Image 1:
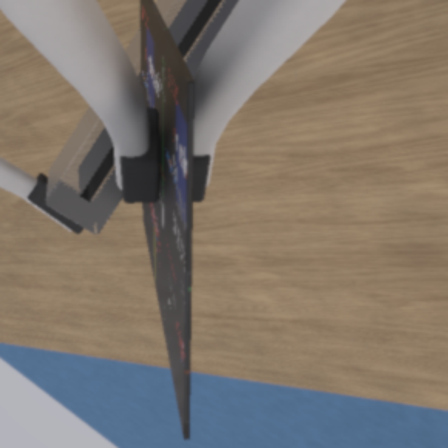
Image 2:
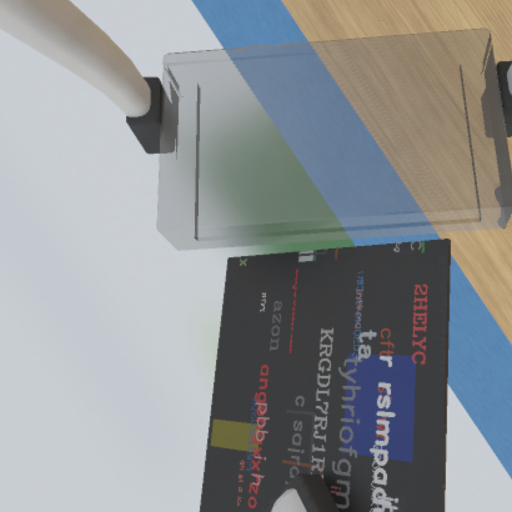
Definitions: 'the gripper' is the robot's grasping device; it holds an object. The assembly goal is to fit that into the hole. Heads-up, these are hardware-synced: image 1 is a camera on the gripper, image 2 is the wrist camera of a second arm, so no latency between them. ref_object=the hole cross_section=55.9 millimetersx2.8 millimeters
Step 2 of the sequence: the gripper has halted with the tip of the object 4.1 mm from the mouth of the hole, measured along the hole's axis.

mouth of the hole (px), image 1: (150,98)
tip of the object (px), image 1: (143,106)
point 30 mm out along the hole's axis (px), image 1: (164,116)
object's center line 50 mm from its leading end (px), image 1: (164,185)
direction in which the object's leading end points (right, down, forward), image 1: [-0.09, -0.44, 0.89]
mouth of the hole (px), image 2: (337,229)
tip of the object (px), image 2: (326,249)
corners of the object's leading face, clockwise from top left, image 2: (232,256), (441,238), (443,239), (235,257)
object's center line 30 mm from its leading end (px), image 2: (314,412)
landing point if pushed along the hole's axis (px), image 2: (325,229)
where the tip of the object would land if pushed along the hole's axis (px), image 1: (141,104)
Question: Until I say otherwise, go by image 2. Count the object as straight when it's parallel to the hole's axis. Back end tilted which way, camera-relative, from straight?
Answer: Away from the camera.
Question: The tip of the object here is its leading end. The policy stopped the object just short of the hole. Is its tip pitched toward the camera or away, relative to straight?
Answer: Its tip is pitched toward the camera.
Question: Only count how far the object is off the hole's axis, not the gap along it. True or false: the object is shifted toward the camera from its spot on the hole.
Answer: True
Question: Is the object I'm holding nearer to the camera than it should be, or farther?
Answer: It's nearer than it should be.
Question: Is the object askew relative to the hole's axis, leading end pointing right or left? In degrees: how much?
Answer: right, 7.0°
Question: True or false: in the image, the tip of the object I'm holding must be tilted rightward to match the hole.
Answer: False
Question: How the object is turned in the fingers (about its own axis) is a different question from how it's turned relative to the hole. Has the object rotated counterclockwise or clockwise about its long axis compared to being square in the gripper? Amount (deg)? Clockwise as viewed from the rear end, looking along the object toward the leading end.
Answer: clockwise, 0.3°
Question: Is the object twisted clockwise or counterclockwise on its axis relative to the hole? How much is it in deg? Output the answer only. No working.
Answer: counterclockwise, 34.9°
